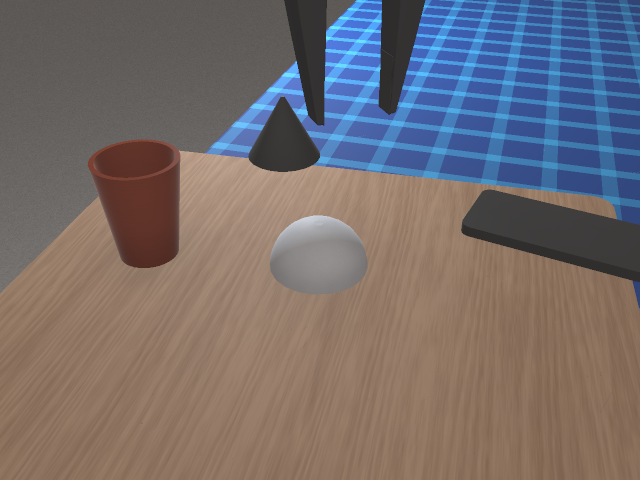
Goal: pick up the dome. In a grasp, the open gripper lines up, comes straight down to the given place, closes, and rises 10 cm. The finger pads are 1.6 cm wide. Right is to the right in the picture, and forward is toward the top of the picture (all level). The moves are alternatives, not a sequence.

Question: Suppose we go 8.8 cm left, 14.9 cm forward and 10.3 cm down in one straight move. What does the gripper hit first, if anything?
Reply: The plastic cone

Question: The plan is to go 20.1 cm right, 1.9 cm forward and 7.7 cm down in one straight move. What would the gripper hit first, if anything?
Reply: Nothing

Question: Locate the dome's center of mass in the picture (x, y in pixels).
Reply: (318, 249)

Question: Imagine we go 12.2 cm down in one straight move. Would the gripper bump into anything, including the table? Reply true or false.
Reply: true

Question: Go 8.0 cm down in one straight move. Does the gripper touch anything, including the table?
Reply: Yes.
